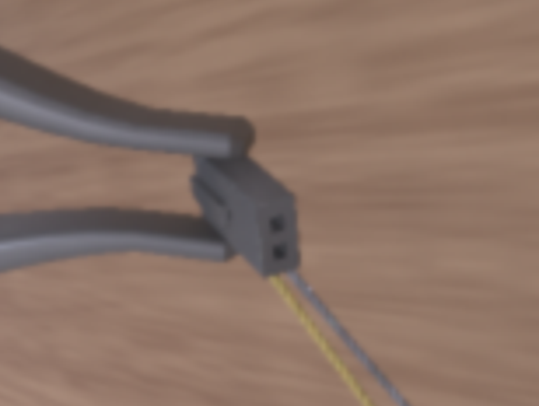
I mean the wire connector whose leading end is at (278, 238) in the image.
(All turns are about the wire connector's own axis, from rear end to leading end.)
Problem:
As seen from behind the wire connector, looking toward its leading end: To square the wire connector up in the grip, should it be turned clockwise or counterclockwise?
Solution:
Counterclockwise

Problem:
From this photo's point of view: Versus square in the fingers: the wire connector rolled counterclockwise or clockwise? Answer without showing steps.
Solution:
Counterclockwise

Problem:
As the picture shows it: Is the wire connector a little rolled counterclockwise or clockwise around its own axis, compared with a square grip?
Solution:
Counterclockwise
